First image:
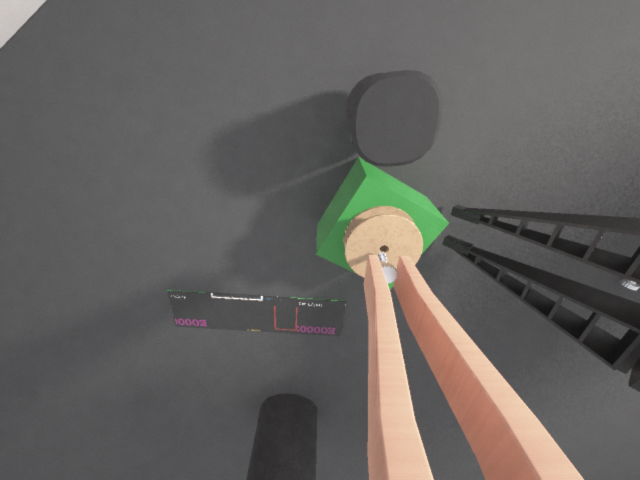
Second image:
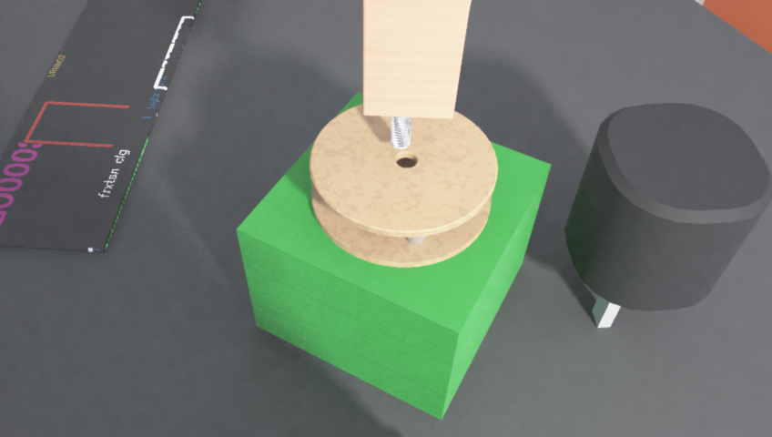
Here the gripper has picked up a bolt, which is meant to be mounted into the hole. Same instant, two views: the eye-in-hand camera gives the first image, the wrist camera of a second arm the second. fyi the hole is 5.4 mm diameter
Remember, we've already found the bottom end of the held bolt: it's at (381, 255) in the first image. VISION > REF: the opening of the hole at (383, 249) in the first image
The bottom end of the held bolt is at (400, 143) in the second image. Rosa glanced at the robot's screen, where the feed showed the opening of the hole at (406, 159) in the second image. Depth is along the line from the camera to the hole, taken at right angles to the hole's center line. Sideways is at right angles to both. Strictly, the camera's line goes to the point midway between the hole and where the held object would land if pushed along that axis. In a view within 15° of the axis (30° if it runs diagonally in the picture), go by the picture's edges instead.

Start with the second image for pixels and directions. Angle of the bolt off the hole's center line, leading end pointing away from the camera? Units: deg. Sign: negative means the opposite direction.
-3
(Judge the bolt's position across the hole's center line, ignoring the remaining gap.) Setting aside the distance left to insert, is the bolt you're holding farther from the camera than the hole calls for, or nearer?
Farther
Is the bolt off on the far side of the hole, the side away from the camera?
Yes
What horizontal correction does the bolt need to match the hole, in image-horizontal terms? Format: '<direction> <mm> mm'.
right 1.8 mm
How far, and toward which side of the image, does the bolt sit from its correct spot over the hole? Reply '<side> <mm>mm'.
left 1.8mm
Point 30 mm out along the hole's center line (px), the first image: (394, 279)
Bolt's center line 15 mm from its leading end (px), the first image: (384, 269)
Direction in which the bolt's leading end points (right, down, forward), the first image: [0.08, -0.51, 0.86]
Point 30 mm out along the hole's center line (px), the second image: (413, 63)
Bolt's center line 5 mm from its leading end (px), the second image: (401, 127)
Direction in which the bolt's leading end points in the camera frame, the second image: [-0.03, 0.69, 0.73]
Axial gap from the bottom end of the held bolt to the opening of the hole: 3.9 mm
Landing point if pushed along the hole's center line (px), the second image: (399, 154)
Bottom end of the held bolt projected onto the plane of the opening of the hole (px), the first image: (380, 251)
